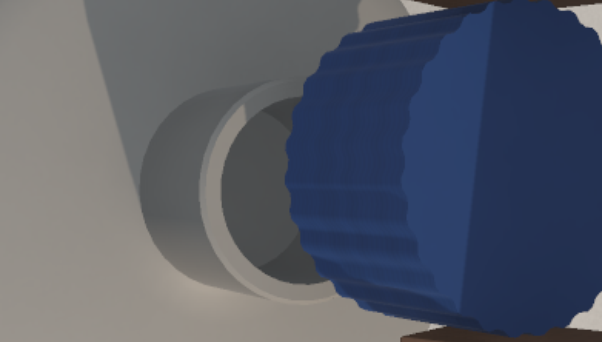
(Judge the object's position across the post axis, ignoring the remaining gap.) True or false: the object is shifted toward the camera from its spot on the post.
False

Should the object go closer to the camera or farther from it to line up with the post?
Closer

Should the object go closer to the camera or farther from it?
Closer

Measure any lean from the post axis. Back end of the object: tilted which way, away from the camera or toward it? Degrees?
Away from the camera, 9°

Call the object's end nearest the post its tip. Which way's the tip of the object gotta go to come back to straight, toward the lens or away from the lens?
Away

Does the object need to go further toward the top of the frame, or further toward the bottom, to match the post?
Further toward the bottom

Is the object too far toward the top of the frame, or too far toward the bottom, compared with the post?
Too far toward the top

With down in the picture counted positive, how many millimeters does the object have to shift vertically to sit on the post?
2.2 mm
